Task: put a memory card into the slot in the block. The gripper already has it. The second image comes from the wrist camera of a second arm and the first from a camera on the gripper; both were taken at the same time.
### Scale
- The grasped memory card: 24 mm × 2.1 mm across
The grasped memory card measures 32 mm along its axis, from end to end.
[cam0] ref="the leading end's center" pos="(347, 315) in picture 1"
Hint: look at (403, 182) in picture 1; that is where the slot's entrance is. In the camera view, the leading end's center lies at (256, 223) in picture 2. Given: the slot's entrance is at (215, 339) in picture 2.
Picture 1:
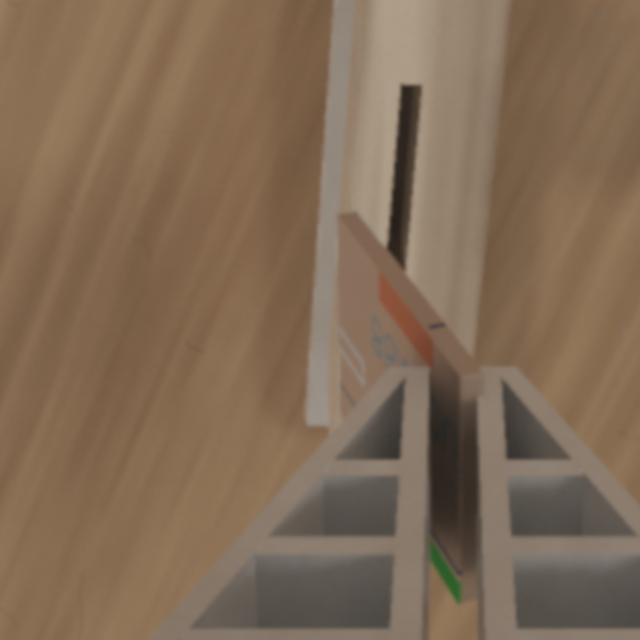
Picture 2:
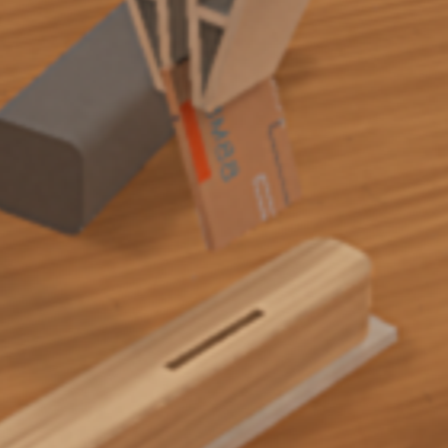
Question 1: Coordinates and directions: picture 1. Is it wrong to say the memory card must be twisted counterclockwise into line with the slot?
Yes
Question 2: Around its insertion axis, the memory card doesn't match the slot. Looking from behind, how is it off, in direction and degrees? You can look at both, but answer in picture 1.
Counter-clockwise by 5.1°
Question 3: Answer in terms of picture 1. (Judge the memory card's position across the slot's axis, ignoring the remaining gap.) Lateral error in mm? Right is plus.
-7.1 mm
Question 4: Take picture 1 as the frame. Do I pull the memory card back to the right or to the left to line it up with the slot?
right
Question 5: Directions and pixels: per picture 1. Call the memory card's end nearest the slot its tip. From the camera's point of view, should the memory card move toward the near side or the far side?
Toward the near side.
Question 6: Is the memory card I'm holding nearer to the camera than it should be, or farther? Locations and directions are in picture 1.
It's farther than it should be.
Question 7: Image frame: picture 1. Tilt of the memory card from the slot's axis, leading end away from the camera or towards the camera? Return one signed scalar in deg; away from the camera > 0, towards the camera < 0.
-3.4
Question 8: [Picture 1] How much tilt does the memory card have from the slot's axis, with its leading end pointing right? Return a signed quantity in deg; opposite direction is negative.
-18.3
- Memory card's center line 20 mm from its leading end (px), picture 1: (420, 419)
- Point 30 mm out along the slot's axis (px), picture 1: (417, 306)
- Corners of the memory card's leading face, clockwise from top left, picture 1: (336, 213), (356, 210), (358, 412), (340, 416)
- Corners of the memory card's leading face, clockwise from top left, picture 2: (207, 251), (293, 197), (303, 197), (216, 252)
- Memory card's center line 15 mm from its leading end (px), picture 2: (235, 141)
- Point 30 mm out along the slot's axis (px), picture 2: (213, 197)
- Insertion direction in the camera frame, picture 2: [0.11, 0.78, 0.61]
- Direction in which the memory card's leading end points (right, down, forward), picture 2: [0.29, 0.88, 0.36]
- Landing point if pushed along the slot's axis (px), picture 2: (256, 346)
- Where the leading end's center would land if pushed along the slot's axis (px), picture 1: (343, 207)
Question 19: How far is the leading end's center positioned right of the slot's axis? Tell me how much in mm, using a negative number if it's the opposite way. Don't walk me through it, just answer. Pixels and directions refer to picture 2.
7.3
